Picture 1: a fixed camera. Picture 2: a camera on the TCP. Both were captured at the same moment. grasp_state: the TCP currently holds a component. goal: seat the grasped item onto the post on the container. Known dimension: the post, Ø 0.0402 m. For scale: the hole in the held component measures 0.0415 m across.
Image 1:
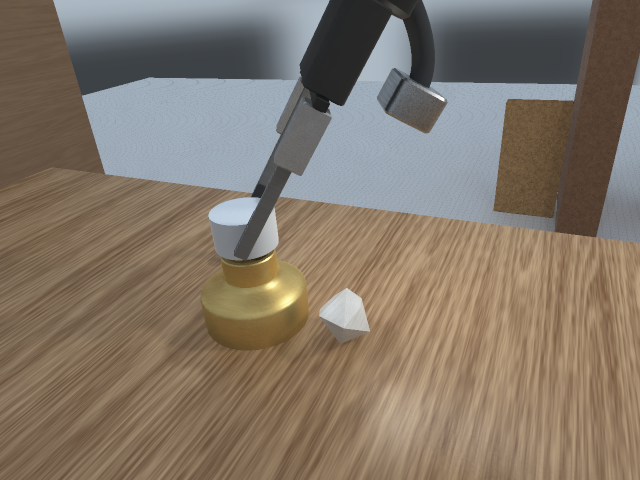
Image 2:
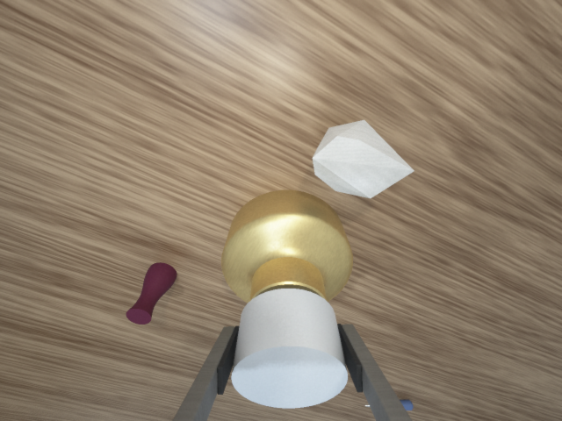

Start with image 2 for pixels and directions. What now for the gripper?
It's lined up and straight, so push it straight on.
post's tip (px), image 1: [247, 251]
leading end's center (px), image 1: [247, 244]
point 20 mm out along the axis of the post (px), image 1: [243, 226]
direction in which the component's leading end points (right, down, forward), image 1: [0.07, 0.88, 0.48]
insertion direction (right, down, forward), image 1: [0.07, 0.88, 0.48]
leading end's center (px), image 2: [287, 321]
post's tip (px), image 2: [288, 311]
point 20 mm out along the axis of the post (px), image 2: [289, 350]
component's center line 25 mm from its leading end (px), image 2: [289, 376]
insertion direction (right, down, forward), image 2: [0.00, -0.50, 0.86]
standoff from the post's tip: 5.8 mm
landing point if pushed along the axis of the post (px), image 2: [287, 311]
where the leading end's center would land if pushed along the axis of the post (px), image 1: [248, 251]
